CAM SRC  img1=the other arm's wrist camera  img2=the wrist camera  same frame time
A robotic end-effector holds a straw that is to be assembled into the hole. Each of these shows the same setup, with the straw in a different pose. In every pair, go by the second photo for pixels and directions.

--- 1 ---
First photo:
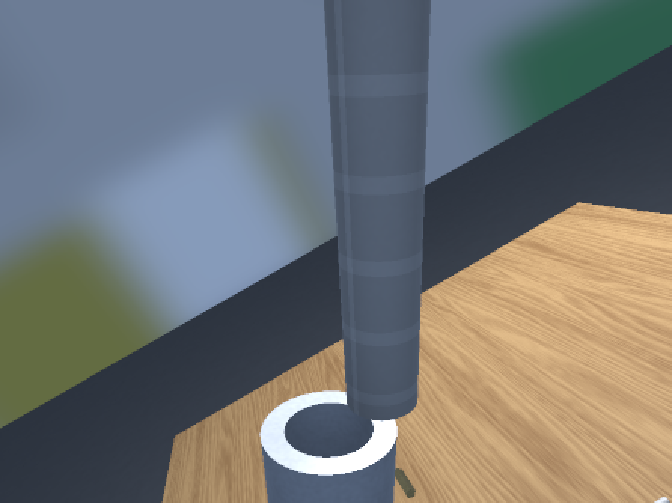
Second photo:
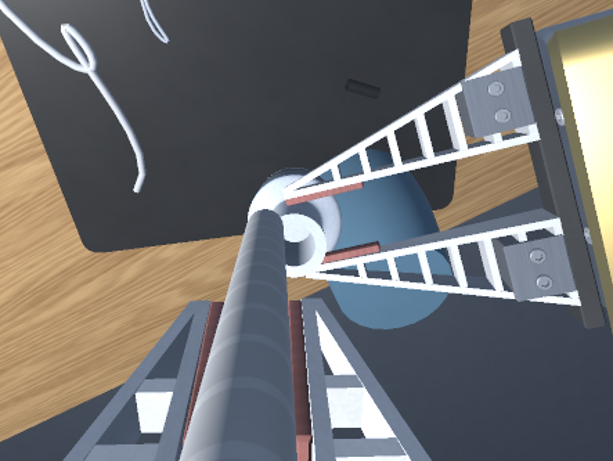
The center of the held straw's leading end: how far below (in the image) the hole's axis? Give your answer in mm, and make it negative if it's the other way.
-5.6

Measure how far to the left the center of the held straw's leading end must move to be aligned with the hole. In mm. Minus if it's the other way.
-8.5

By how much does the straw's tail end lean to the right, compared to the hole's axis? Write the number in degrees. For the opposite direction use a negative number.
+2

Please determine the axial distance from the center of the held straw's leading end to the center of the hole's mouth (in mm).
0.4

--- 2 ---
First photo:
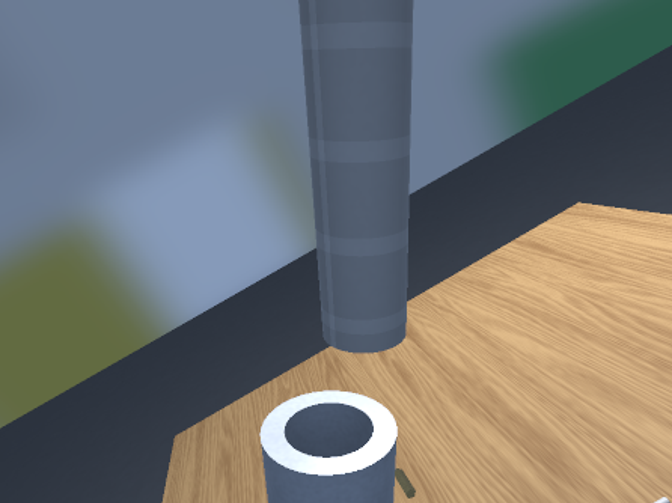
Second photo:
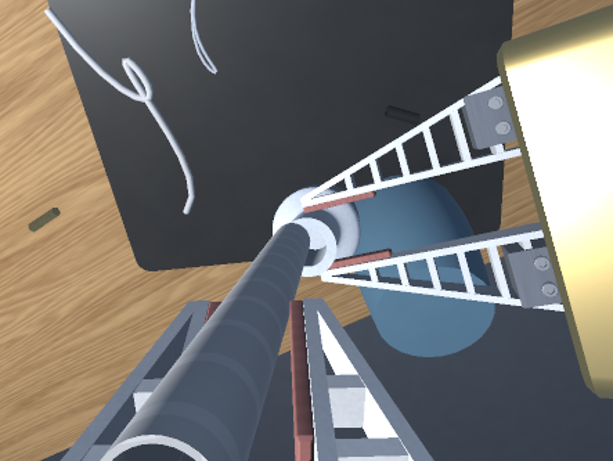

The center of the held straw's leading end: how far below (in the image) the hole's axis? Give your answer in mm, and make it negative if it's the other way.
-4.2

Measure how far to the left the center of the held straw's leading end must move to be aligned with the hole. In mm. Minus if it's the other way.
-3.1

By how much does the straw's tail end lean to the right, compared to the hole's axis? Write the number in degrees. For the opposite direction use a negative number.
+2

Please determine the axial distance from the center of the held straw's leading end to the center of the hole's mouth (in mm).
13.9

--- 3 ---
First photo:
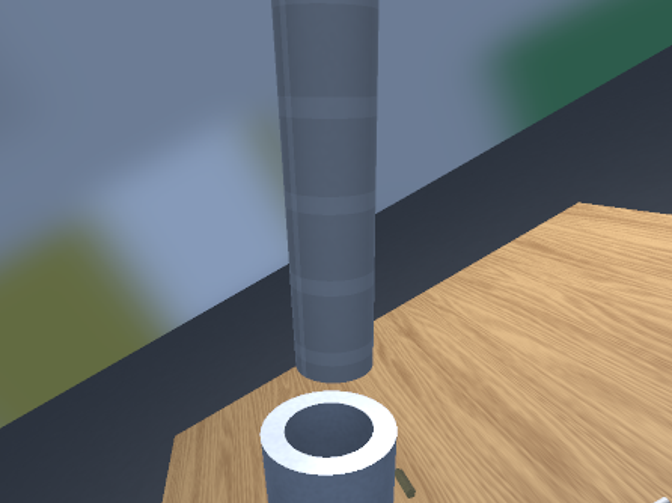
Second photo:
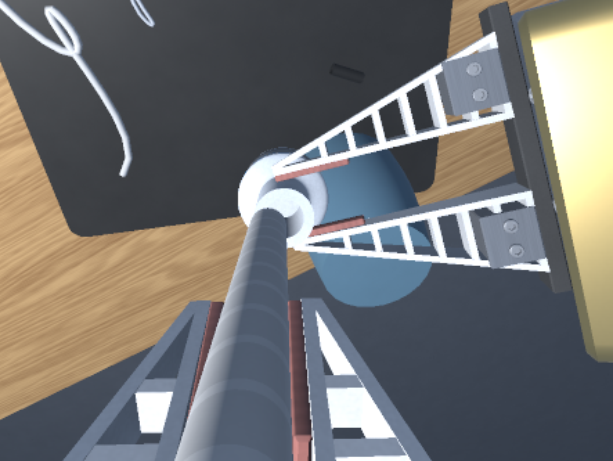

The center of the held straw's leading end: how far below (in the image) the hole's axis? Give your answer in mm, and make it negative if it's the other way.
+0.5

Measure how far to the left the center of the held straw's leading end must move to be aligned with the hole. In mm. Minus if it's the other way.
-4.7

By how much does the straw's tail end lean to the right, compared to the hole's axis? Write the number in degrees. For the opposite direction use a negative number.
0

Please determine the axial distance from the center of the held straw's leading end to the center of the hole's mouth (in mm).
7.7
